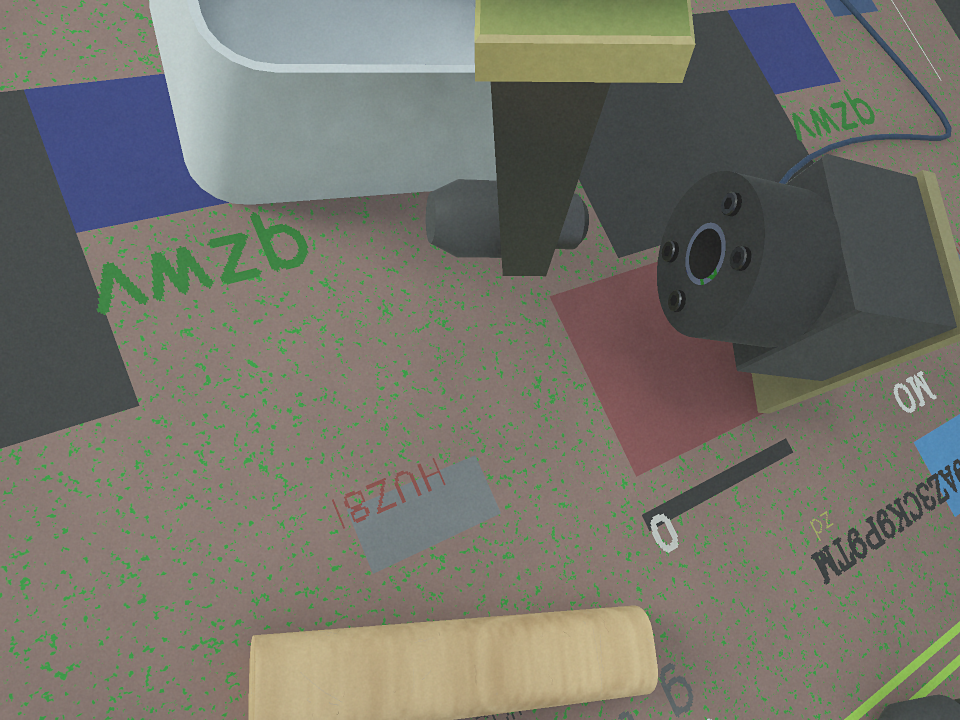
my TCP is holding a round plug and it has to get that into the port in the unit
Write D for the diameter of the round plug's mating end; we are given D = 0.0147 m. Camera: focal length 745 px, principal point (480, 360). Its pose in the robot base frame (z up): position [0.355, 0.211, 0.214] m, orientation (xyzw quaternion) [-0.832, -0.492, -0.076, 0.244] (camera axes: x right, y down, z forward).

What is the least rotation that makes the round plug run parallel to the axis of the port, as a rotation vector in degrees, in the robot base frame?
[-7, 4, -5]
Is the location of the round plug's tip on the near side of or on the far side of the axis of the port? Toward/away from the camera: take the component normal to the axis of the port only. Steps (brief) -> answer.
Tip at (581, 221), port at (704, 253)
Gap along the axis ≈ 43.6 mm
Pushed straight in, it lands at (714, 246)
Its miss has a component of 7.5 px to the near side
Scale that way ≈ 2.1 px/mm
Offset = 7.5 / 2.1 = 3.6 mm
Answer: Near side
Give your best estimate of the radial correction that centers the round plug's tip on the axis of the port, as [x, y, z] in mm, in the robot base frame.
[0.1, 0.0, -4.3]
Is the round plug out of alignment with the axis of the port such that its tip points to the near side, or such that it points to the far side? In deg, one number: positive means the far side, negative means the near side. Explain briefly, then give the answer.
If it were straight, the round plug would be seen about 63° from end-on
It's seen about 67° from end-on
Its tail end leans 67 - 63 = 4° to the far side, so its tip points to the near side
Answer: -4
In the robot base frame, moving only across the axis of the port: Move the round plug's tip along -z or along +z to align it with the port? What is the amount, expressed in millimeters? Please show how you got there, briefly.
Move toward the bottom of the picture ≈ 2.5 mm, along [0.71, -0.43, -0.56]
Move to the far side ≈ 3.6 mm, along [-0.48, 0.29, -0.83]
z: 2.5 × -0.56 + 3.6 × -0.83 = -4.4 mm
Answer: -z, 4.4 mm
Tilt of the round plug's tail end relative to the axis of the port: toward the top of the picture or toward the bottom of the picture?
Down
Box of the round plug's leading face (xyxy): [574, 202, 589, 241]
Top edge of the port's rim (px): (710, 228)
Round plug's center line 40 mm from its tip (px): (435, 217)
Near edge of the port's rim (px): (720, 257)
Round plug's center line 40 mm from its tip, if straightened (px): (440, 195)
